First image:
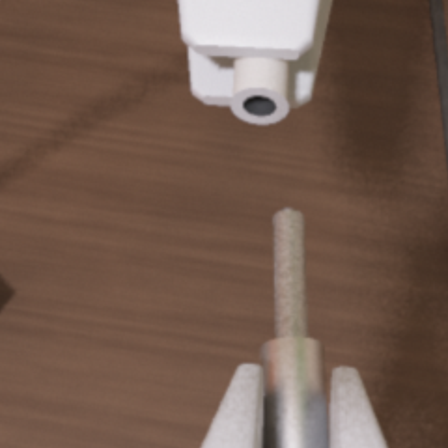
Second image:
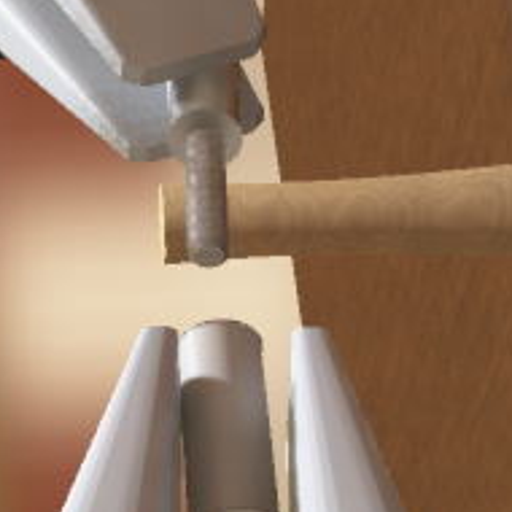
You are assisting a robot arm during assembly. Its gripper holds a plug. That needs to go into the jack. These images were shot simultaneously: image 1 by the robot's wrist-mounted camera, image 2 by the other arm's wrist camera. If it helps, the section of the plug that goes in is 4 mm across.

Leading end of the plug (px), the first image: (288, 213)
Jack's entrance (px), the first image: (259, 105)
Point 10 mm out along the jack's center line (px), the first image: (255, 173)
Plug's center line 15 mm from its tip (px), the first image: (291, 325)
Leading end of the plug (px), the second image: (209, 256)
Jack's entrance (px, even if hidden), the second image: (219, 349)
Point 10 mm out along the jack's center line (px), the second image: (211, 265)
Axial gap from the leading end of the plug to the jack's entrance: 15 mm
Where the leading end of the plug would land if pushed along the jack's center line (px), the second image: (219, 381)
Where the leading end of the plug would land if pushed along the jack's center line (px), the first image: (293, 107)

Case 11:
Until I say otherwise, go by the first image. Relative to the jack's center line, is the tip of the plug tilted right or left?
Left

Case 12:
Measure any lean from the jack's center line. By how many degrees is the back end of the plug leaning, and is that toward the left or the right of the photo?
4°, toward the right.

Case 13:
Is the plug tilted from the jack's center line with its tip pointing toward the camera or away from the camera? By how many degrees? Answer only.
2° toward

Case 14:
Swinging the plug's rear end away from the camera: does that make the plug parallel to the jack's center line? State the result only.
No

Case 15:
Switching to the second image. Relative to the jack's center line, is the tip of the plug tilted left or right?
Left

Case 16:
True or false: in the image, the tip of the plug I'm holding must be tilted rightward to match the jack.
True

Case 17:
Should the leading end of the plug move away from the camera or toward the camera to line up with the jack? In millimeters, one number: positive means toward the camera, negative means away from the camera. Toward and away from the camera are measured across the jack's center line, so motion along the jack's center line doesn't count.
4

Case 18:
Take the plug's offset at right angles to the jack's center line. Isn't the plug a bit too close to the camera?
No
